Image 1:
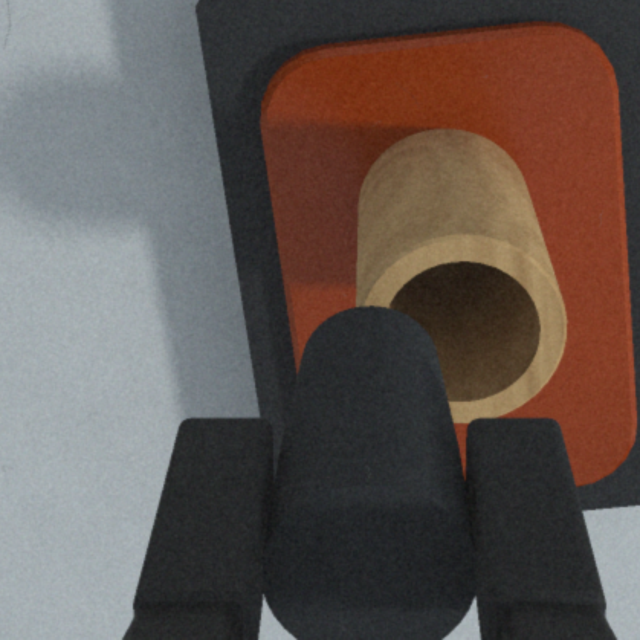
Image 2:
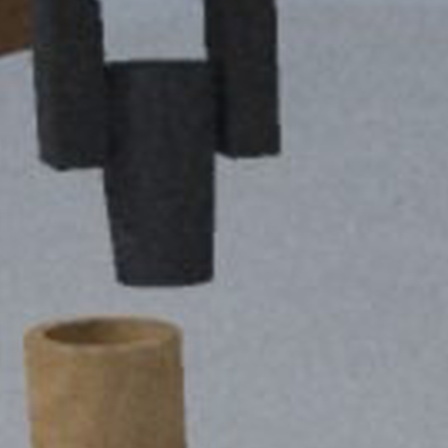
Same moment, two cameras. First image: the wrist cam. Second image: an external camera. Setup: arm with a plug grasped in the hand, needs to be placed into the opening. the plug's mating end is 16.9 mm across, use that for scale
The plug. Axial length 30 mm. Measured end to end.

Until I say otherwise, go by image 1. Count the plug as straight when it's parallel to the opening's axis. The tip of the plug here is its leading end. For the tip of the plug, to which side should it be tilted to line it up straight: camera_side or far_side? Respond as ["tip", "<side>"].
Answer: ["tip", "far_side"]
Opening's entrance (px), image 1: (461, 333)
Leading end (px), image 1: (370, 366)
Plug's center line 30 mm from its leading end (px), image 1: (369, 572)
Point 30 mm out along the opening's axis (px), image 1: (486, 507)
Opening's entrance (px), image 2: (102, 332)
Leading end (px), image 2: (165, 280)
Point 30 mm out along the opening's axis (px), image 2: (90, 122)
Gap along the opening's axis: 6.8 mm
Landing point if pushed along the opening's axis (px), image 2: (167, 326)
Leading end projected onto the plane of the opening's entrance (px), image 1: (370, 333)
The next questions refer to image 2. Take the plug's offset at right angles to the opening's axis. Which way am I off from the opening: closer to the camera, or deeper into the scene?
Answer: Deeper into the scene.
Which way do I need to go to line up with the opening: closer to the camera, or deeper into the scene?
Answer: Closer to the camera.
